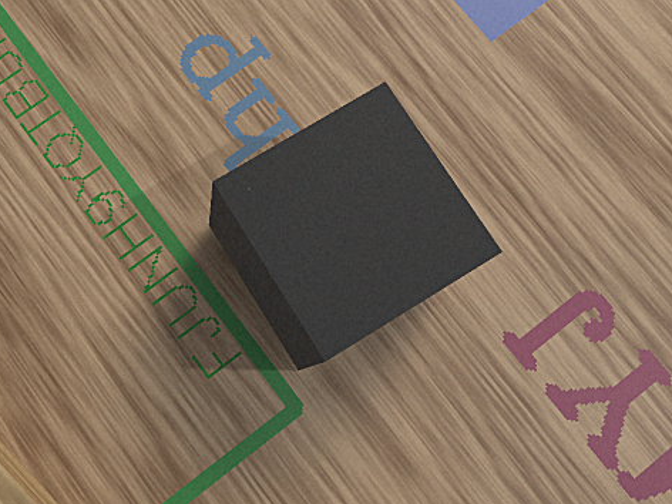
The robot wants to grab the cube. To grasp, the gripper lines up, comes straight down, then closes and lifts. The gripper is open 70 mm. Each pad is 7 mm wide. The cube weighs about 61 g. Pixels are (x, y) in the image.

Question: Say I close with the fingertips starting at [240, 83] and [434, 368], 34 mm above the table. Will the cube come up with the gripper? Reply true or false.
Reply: true
